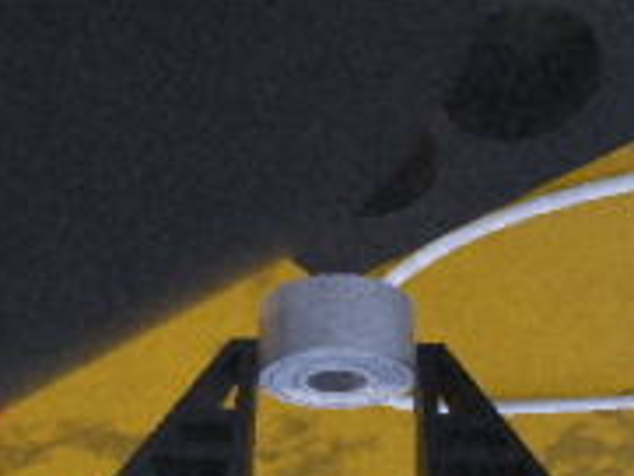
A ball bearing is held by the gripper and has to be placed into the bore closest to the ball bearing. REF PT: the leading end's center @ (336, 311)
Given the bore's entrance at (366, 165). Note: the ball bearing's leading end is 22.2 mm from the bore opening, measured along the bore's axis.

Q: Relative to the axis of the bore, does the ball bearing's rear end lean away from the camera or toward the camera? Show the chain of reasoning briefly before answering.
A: If it were straight, the ball bearing would be seen about 53° from end-on
It's seen about 64° from end-on
Its rear end leans 64 - 53 = 11° away from the camera, so its leading end points toward the camera
=> Away
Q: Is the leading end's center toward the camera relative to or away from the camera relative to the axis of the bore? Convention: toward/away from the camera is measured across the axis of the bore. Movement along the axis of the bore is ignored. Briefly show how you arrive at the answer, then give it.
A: Leading end at (336, 311), bore at (366, 165)
Gap along the axis ≈ 22.2 mm
Pushed straight in, it lands at (336, 182)
Its miss has a component of 16.7 px away from the camera
Scale that way ≈ 5.42 px/mm
Offset = 16.7 / 5.42 = 3.1 mm
=> Away
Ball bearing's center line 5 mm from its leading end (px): (336, 348)
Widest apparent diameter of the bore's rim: 148 px
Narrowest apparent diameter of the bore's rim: 110 px
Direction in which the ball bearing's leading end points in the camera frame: [-0.01, -0.93, 0.37]
